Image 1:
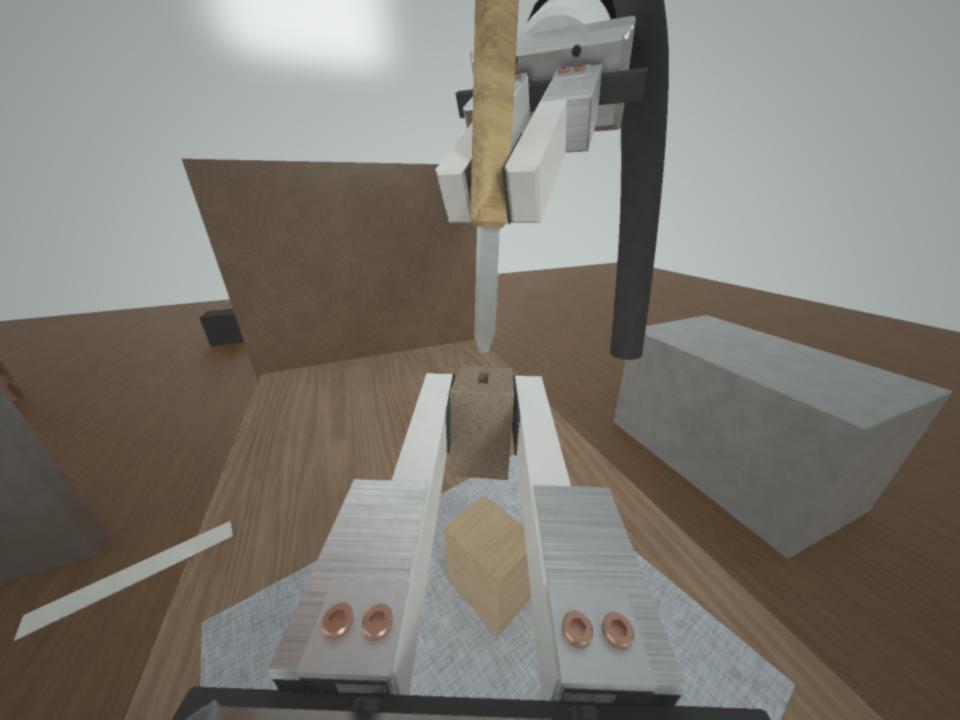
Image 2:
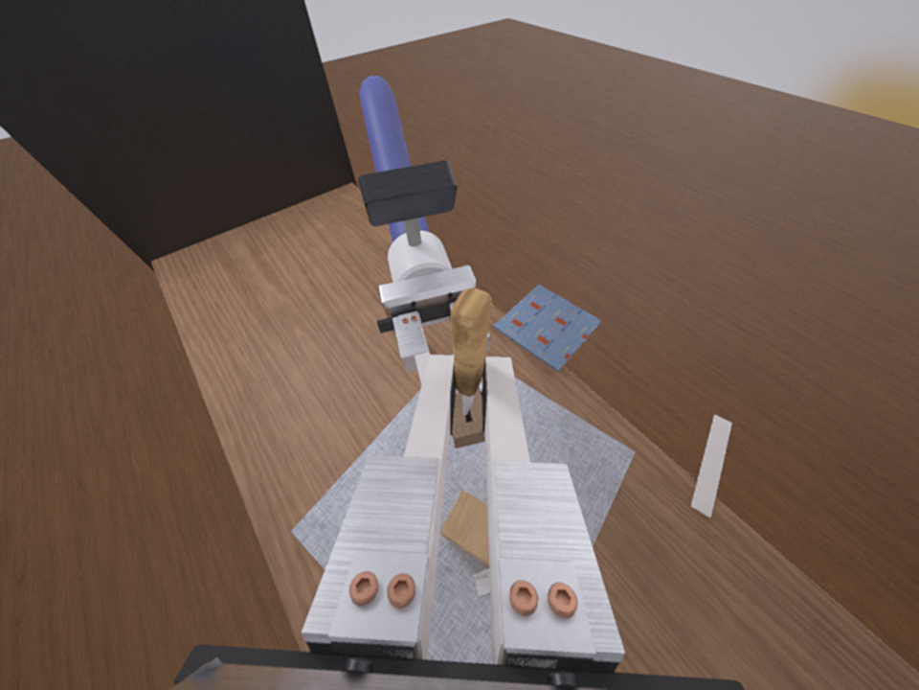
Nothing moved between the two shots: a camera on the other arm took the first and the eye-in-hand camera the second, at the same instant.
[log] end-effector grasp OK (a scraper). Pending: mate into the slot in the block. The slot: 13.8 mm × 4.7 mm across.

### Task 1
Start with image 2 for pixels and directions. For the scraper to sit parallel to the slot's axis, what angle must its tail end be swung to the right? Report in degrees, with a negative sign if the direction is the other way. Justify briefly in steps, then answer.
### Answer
Tip at [468, 410]
50 mm back along its center line: [469, 385]
If it were straight, that would be at [469, 385]
The difference has a component of 0.0 px to the right
At about 1.84 px/mm, that's 0.0 / 1.84 = 0.0 mm
Its tail end leans asin(0.0 / 50) = 0° that way
Answer: 0

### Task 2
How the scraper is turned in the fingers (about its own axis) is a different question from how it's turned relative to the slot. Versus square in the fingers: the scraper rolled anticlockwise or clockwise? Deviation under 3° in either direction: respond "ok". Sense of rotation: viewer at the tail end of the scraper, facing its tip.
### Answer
clockwise

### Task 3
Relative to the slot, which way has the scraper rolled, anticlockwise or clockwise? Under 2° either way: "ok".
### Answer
clockwise

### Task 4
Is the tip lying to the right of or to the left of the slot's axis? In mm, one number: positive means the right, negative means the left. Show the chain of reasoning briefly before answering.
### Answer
Tip at [468, 410], slot at [467, 412]
Gap along the axis ≈ 11.8 mm
Pushed straight in, it lands at [468, 414]
Its miss has a component of 0.6 px to the right
Scale that way ≈ 1.4 px/mm
Offset = 0.6 / 1.4 = 0.4 mm
Answer: +0.4

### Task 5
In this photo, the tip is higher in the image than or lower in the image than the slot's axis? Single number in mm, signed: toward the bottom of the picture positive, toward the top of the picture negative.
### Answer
+1.5

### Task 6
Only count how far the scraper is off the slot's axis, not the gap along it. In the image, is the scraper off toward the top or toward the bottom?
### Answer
Bottom
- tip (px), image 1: [484, 352]
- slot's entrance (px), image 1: [483, 377]
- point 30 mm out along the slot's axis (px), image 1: [485, 313]
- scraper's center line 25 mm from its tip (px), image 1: [486, 296]
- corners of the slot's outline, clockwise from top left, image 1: [479, 372], [489, 372], [487, 383], [477, 383]
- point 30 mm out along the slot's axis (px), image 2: [467, 400]
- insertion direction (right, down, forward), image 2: [0.02, 0.45, 0.89]
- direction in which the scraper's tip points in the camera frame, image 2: [0.02, 0.45, 0.89]
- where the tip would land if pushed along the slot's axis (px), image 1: [483, 376]
